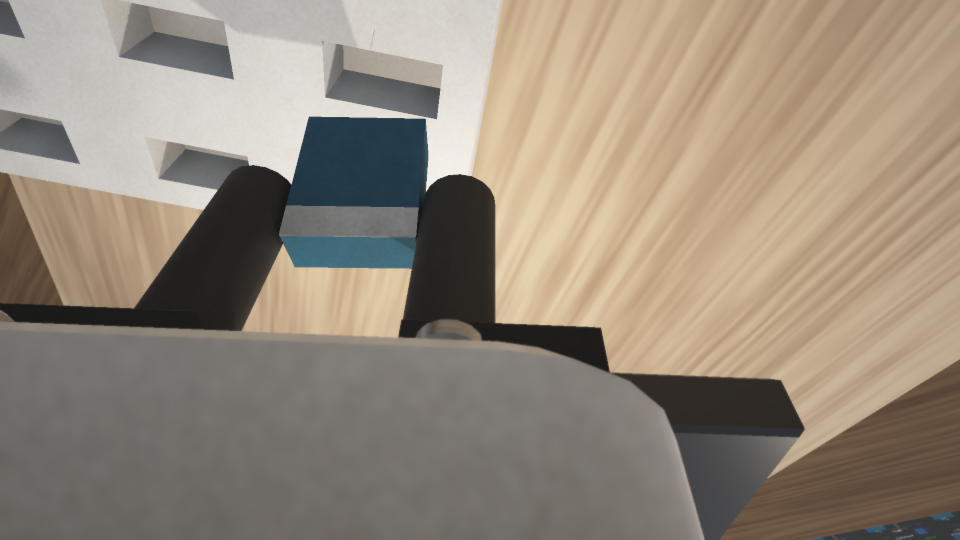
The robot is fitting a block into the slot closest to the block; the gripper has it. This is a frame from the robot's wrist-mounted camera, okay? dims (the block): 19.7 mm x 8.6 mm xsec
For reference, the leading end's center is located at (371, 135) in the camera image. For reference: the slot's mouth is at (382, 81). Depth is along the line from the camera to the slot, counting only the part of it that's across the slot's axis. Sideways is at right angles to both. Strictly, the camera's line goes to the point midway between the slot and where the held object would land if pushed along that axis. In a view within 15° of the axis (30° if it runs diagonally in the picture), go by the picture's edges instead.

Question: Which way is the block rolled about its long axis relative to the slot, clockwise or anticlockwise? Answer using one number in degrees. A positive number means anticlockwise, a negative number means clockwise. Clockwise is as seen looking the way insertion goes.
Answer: 7
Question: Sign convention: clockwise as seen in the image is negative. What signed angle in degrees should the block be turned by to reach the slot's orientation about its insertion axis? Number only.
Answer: -7
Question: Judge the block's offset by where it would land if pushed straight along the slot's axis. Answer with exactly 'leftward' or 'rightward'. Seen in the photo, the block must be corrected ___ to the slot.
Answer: leftward
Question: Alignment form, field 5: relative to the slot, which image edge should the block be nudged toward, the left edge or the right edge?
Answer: Left edge
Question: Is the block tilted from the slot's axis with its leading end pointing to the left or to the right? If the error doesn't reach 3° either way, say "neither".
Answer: Left
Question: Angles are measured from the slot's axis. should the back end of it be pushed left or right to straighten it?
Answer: left
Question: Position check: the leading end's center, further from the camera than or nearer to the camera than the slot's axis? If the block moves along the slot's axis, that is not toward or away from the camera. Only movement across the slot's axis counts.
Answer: Further
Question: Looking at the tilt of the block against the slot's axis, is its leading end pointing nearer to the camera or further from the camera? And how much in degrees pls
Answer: Nearer, 8°
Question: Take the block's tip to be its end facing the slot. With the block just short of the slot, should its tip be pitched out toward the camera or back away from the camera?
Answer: Back away from the camera
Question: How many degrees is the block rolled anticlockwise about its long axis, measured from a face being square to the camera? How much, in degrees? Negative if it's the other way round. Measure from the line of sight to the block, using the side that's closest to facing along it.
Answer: 15
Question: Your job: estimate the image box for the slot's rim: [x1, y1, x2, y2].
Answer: [322, 40, 443, 119]
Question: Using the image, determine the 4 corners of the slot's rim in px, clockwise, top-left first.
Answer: (322, 40), (443, 65), (437, 119), (325, 97)
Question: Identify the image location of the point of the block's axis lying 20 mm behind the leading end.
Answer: (356, 226)
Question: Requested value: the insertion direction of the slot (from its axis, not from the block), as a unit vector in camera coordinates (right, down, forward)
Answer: [0.10, -0.69, 0.72]
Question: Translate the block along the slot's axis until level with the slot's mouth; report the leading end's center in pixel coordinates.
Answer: (388, 99)
